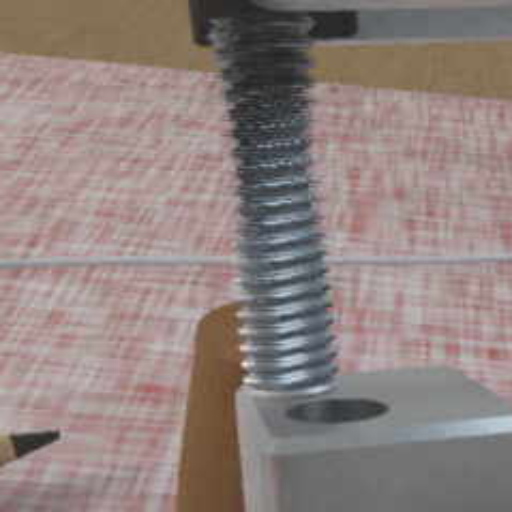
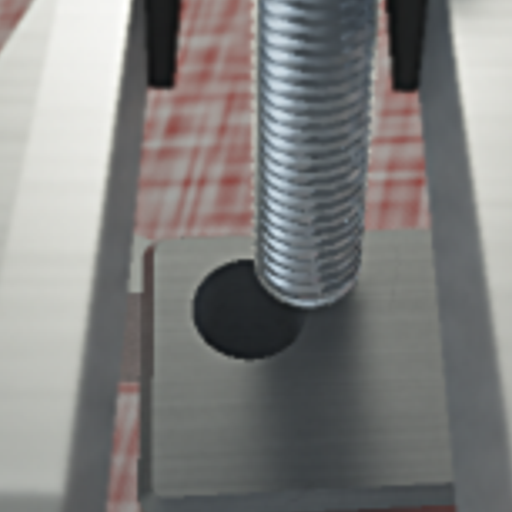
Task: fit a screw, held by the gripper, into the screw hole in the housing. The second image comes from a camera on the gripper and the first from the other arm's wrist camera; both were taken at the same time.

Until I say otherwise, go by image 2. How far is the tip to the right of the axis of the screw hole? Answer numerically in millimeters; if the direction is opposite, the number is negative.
5
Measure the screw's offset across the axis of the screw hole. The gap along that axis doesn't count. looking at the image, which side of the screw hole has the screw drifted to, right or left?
right
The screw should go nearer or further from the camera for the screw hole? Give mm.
Nearer, 4 mm.
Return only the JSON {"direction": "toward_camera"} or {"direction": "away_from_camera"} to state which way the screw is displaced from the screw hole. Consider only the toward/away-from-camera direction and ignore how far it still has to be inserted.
{"direction": "away_from_camera"}
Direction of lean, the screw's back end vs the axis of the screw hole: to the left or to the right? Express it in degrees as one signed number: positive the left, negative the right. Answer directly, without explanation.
1
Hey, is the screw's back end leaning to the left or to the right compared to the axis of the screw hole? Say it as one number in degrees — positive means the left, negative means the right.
1
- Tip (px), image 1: (293, 389)
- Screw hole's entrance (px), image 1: (337, 410)
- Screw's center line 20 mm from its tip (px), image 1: (275, 182)
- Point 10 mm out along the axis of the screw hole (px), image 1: (331, 307)
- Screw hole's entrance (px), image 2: (249, 307)
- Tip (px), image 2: (307, 262)
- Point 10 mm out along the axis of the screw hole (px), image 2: (250, 239)
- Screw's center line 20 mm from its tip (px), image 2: (313, 113)
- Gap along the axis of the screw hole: 1 mm
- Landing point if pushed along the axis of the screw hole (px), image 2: (307, 271)
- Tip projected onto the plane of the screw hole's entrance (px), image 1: (293, 401)
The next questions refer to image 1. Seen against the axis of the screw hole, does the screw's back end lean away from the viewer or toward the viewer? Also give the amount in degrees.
Toward, 1°
